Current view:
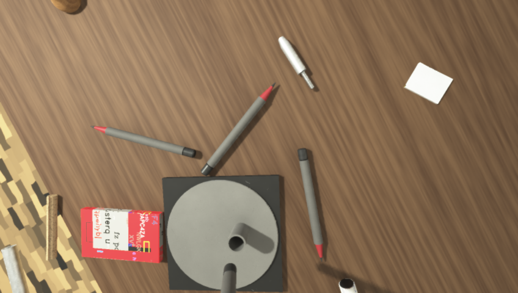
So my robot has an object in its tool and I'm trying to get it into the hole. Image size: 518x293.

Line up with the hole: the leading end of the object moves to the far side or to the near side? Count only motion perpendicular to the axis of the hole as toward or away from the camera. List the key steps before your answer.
Leading end at [230, 268], hole at [236, 243]
Gap along the axis ≈ 39.3 mm
Pushed straight in, it lands at [240, 240]
Its miss has a component of 4.6 px to the near side
Scale that way ≈ 1.13 px/mm
Offset = 4.6 / 1.13 = 4.1 mm
So: Far side

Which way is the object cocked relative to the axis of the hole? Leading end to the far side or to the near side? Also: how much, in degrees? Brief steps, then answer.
If it were straight, the object would be seen about 34° from end-on
It's seen about 27° from end-on
Its rear end leans 34 - 27 = 7° to the near side, so its leading end points to the far side
So: 7° to the far side

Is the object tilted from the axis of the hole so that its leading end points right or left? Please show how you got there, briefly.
Leading end at [230, 268]
20 mm back along its center line: [228, 286]
If it were straight, that would be at [222, 289]
The difference has a component of 4.5 px right
At about 1.72 px/mm, that's 4.5 / 1.72 = 2.6 mm
Its rear end leans asin(2.6 / 20) = 7° that way, so its leading end points left
So: Left

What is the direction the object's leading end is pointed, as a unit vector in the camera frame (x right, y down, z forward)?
[-0.09, 0.02, 1.00]

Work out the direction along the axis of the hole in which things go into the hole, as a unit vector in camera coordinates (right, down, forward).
[0.08, -0.07, 0.99]

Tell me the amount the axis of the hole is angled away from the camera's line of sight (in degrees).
29

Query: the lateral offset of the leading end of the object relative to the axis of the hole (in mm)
4.5
